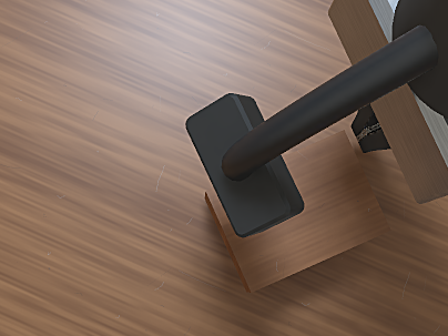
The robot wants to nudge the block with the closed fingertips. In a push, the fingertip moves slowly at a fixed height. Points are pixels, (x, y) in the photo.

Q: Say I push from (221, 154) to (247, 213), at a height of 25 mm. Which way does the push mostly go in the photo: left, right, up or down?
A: down

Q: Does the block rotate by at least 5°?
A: Yes
